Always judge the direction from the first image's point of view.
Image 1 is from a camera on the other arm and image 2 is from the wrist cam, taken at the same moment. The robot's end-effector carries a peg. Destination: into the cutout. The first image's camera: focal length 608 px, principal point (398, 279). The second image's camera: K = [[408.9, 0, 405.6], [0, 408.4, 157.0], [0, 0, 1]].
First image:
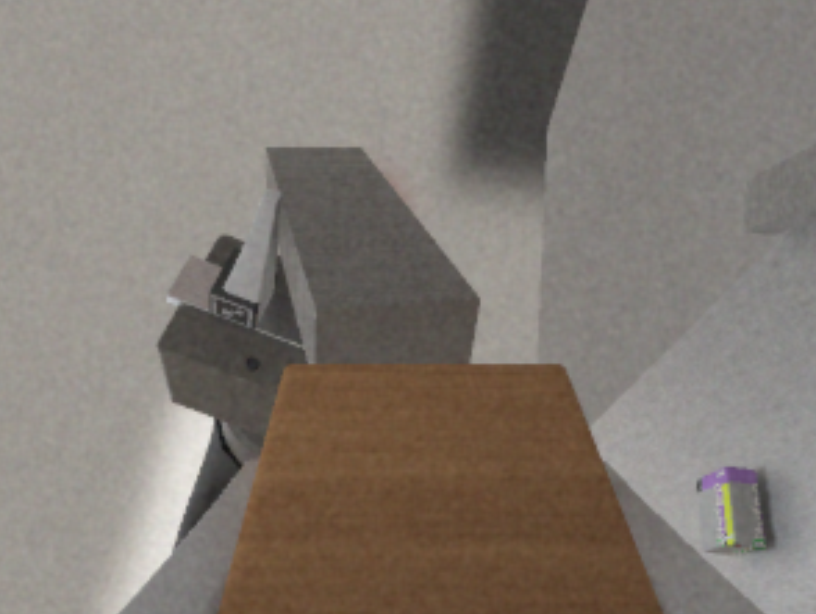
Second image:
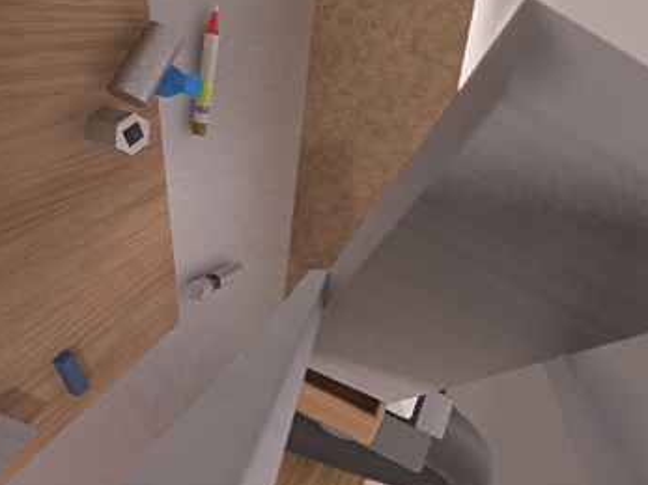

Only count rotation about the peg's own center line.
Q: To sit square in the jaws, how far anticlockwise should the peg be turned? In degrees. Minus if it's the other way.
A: -17.0
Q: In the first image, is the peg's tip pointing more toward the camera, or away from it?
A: Toward
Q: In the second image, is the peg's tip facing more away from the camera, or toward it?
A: Away
